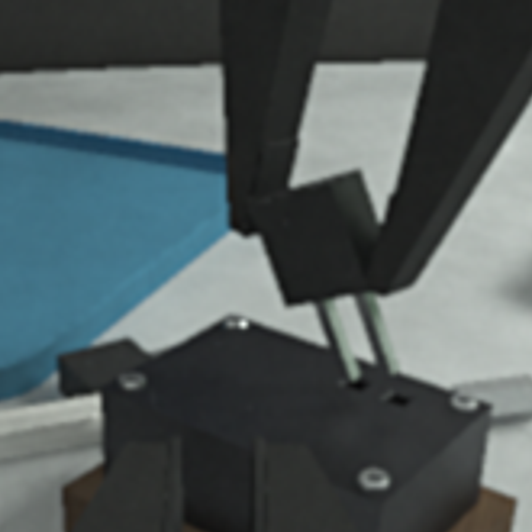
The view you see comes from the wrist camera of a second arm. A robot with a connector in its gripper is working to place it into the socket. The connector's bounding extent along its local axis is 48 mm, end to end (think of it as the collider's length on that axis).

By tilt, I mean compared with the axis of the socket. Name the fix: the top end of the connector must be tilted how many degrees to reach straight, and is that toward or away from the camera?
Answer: 13 degrees toward the camera

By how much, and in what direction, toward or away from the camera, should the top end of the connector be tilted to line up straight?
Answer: 13° toward the camera

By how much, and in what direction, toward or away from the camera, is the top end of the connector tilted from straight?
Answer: 13° away from the camera

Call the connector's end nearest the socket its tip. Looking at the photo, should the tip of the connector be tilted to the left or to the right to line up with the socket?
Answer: To the left.

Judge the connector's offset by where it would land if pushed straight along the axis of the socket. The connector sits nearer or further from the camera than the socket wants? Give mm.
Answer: Nearer, 3.7 mm.

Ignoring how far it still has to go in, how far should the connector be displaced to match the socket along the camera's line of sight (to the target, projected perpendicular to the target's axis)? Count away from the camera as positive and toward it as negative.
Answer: +3.7 mm

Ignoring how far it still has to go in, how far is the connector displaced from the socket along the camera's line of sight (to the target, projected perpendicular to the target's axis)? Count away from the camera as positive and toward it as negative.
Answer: -3.7 mm

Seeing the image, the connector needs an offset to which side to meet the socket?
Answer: The right
